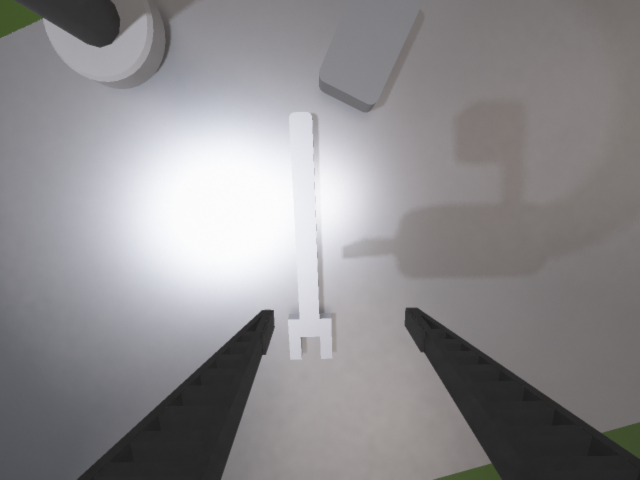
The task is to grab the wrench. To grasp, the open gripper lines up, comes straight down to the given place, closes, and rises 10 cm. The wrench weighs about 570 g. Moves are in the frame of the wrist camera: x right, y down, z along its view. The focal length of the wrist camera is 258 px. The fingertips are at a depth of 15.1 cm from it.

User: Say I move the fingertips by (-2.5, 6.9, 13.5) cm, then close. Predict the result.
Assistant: It swings in the fingers, since they grip too far from its center of mass.

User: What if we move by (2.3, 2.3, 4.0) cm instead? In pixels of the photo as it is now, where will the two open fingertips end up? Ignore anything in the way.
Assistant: (314, 333) and (417, 332)

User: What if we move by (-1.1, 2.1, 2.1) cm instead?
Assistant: (263, 339) and (377, 338)
